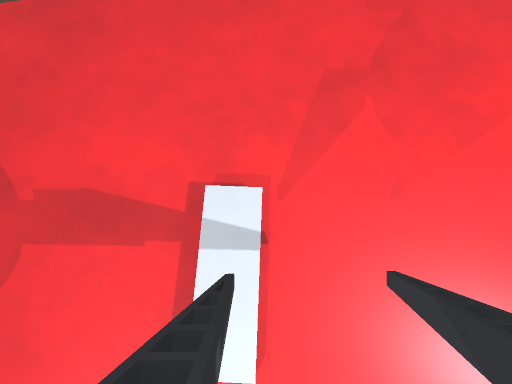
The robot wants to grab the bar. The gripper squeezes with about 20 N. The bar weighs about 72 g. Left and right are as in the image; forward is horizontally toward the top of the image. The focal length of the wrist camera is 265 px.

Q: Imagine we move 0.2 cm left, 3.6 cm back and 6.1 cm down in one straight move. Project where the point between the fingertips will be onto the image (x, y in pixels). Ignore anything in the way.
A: (293, 333)

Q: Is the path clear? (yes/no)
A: no

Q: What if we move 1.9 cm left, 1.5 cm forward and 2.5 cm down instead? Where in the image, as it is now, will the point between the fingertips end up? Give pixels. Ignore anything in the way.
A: (270, 253)

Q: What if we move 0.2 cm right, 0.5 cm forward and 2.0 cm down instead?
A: (307, 269)
